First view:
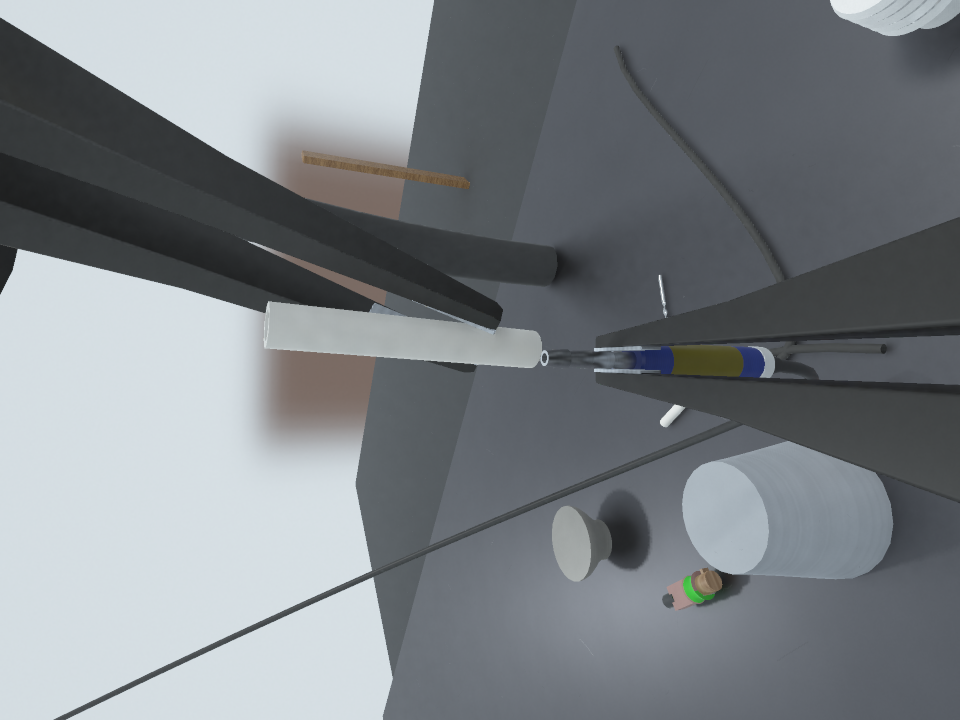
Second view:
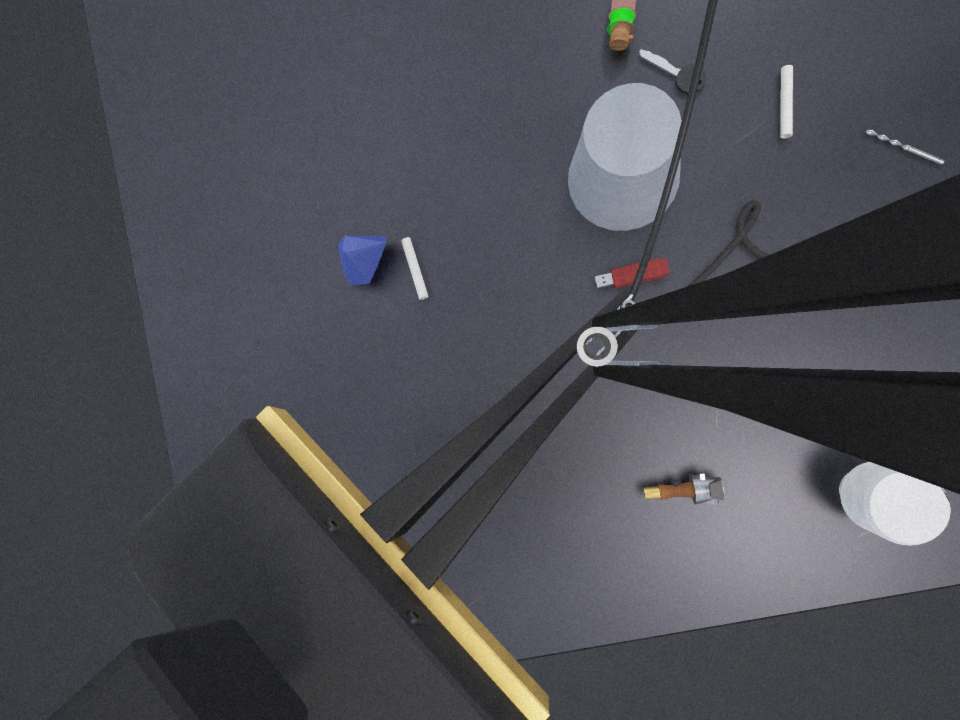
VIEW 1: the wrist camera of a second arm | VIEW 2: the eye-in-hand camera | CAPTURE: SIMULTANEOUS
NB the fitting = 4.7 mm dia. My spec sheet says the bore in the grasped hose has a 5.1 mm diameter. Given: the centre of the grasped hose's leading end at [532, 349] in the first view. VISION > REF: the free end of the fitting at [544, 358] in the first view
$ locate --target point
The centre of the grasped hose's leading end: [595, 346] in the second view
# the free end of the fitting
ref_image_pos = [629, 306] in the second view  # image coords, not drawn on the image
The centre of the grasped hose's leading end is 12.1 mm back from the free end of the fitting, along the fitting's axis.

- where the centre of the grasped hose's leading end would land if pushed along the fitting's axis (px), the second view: [594, 349]
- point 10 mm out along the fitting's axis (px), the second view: [631, 301]
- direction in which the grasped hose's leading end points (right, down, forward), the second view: [0.20, -0.02, 0.98]
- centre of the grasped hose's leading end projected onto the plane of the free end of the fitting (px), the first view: [584, 351]
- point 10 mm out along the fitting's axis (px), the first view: [505, 356]
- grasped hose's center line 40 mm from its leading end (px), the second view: [596, 346]

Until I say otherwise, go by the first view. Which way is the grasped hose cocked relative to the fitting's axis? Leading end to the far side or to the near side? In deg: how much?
far side, 2.8 degrees

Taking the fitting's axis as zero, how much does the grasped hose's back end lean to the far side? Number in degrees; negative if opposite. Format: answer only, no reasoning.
-2.8

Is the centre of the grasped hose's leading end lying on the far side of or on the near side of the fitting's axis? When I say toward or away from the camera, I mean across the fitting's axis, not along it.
near side

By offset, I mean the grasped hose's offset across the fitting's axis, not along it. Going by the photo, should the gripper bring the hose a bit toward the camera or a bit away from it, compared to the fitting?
A bit away from the camera, 15.9 mm.
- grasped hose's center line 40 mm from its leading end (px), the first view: [327, 330]

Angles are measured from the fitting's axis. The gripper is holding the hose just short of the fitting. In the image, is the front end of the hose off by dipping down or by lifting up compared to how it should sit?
down

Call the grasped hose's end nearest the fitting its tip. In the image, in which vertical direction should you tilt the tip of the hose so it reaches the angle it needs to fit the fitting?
Up

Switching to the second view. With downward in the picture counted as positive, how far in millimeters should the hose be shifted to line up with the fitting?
-12.6 mm

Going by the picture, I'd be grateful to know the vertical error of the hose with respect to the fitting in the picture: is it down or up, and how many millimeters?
Down, 12.6 mm

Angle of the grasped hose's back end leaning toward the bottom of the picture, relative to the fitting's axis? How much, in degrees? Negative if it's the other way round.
+3.9

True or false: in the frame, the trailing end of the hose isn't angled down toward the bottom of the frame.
False
